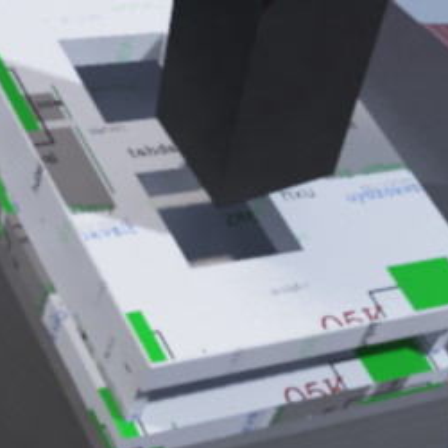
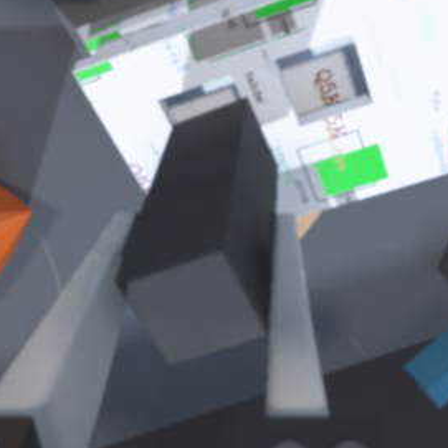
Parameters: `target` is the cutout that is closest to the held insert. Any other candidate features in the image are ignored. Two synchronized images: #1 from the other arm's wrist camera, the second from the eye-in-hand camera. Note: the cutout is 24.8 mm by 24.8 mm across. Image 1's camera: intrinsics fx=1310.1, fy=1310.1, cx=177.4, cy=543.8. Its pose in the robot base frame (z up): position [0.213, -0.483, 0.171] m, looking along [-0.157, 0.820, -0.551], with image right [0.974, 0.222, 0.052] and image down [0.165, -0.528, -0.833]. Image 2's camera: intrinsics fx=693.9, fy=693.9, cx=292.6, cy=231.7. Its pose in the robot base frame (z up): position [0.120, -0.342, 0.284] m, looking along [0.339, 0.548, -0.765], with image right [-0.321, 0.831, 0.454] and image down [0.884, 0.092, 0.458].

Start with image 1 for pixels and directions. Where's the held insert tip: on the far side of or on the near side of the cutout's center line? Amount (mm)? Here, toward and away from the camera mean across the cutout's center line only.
6.0 mm to the far side
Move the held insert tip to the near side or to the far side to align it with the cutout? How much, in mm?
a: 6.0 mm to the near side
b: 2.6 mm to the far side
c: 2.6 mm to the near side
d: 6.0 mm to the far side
a
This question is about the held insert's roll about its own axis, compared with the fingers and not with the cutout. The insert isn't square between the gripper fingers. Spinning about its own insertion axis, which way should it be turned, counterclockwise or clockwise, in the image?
clockwise
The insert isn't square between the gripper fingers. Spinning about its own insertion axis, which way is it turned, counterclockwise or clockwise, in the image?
counterclockwise
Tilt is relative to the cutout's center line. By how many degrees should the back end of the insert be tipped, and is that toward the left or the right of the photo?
6°, toward the right.
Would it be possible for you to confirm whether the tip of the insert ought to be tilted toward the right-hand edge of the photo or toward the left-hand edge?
It ought to be tilted toward the left-hand edge.
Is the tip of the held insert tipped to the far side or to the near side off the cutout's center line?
Far side
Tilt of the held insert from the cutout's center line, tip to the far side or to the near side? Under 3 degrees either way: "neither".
Far side
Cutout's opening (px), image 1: (219, 211)
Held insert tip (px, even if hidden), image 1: (243, 149)
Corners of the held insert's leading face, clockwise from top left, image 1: (160, 122), (266, 94), (326, 176), (218, 209)
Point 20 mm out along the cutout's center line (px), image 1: (252, 127)
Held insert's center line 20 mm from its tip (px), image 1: (263, 61)
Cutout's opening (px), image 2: (209, 120)
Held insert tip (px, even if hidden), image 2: (226, 144)
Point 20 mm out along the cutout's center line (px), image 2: (206, 155)
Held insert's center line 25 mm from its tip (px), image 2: (219, 182)
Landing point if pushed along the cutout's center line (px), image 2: (227, 126)
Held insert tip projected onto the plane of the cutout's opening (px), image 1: (227, 192)
